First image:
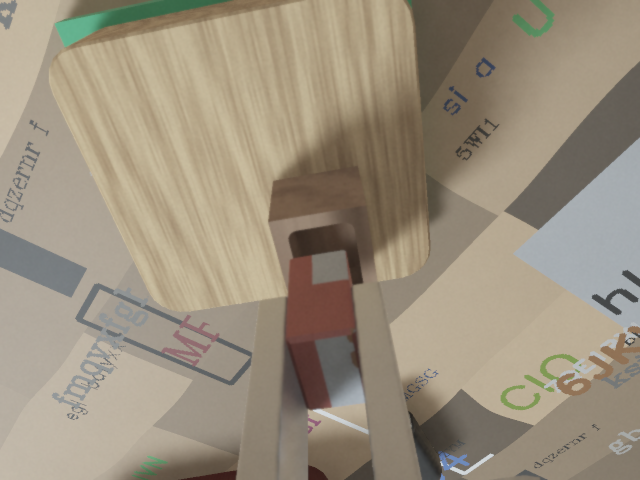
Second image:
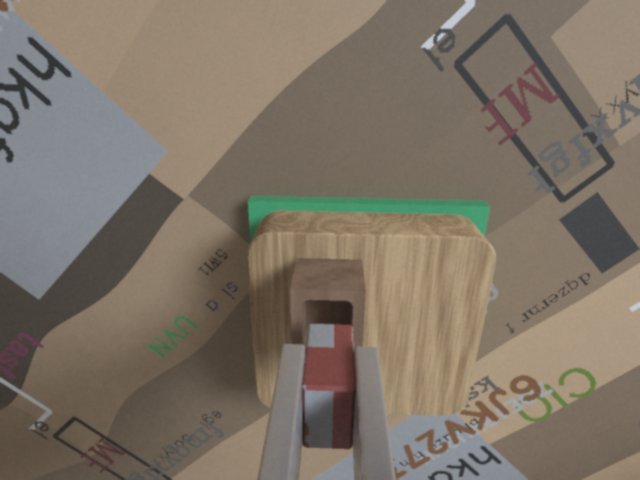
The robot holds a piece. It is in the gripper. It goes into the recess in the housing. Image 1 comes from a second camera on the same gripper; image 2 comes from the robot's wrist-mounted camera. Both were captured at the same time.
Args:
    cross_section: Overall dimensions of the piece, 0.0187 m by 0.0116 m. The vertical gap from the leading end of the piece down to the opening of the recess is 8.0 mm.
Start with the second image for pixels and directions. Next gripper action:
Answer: It's lined up and straight, so push it straight in.
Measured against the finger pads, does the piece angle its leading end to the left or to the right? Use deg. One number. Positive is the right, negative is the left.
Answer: 0
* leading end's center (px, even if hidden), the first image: (325, 288)
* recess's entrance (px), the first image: (328, 266)
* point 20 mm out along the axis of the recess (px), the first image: (332, 328)
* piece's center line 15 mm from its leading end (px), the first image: (327, 338)
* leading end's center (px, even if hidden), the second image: (329, 351)
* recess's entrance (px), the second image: (327, 331)
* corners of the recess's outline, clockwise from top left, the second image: (301, 299), (353, 300), (350, 362), (302, 360)
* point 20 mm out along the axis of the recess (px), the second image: (325, 381)
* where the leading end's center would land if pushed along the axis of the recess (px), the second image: (330, 333)
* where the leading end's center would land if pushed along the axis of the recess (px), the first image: (323, 265)
